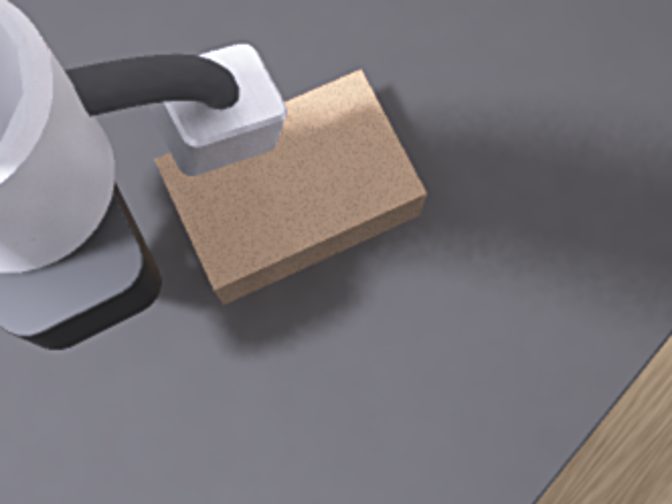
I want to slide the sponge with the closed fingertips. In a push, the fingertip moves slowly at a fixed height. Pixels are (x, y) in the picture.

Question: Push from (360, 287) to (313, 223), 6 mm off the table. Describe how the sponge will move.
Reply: It slides along with almost no turn.
